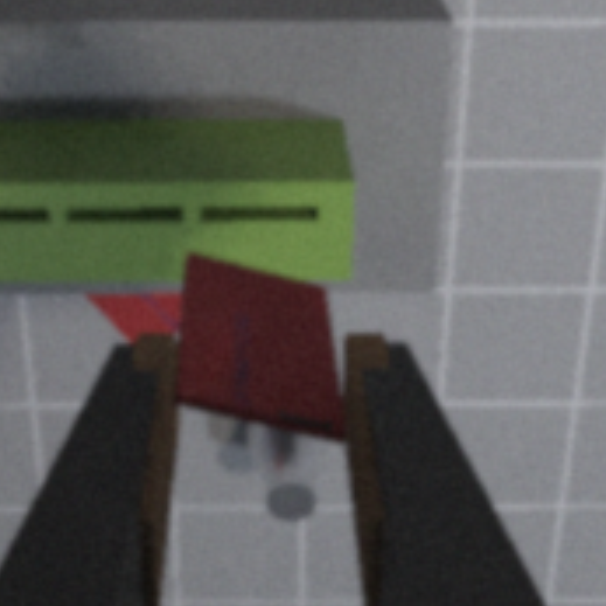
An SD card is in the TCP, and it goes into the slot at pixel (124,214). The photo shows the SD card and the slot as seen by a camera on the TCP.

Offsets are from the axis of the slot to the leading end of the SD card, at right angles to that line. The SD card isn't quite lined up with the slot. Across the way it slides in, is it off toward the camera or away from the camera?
toward

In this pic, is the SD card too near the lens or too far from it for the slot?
Too near

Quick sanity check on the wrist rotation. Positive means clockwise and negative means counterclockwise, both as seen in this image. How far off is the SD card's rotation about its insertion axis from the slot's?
18°

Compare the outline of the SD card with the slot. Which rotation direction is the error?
Clockwise

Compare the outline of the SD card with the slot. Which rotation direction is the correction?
Counterclockwise

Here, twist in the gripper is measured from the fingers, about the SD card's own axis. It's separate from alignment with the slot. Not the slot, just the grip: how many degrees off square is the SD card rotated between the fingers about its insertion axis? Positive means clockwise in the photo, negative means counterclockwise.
18°

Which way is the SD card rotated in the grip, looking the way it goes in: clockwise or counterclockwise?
clockwise

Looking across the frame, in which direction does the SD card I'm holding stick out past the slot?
To the right.

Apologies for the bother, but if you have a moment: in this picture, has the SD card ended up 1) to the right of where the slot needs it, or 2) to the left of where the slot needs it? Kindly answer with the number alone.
1

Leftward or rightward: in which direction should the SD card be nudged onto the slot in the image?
Leftward
